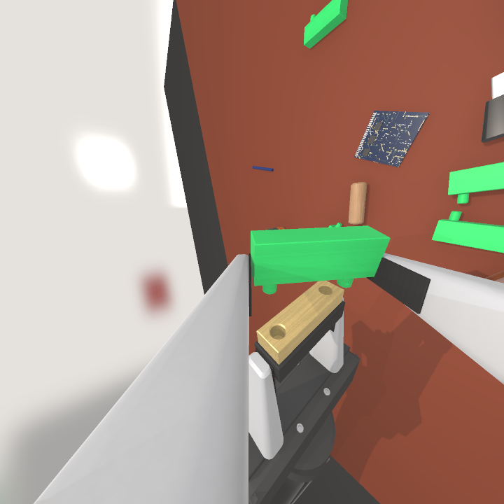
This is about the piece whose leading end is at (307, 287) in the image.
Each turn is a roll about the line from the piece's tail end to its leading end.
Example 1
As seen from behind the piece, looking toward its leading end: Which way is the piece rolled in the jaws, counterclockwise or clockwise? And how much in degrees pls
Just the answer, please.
6° counterclockwise
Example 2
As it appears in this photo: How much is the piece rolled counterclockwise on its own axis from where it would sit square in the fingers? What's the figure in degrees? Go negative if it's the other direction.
6
